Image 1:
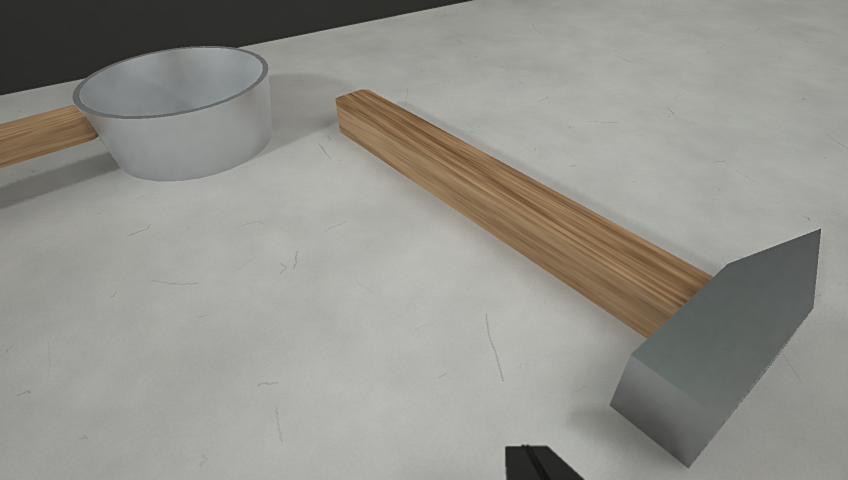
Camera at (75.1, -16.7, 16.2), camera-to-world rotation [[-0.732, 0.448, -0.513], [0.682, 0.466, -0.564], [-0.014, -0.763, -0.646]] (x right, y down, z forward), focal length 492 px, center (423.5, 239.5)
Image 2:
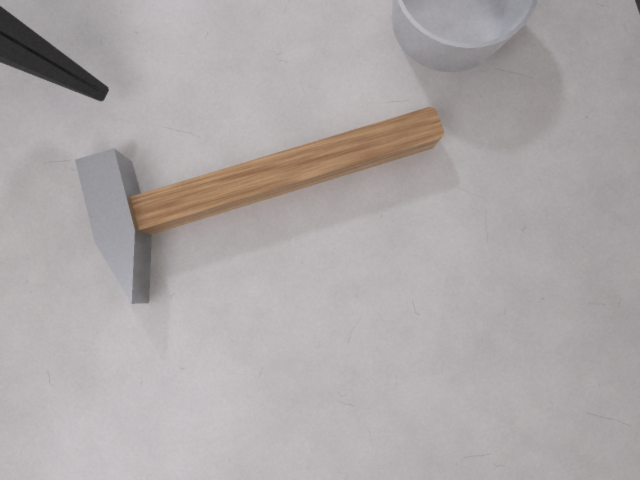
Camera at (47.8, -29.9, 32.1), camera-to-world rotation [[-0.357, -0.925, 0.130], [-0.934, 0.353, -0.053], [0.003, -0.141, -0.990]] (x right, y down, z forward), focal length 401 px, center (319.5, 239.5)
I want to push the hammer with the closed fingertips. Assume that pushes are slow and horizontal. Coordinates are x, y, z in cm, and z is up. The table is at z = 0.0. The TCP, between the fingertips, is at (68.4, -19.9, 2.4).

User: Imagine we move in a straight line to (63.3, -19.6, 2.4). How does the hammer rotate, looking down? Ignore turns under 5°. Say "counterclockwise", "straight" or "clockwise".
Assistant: straight

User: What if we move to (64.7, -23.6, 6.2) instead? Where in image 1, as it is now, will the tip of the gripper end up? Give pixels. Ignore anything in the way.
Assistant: (518, 230)

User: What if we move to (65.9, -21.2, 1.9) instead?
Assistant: (538, 378)
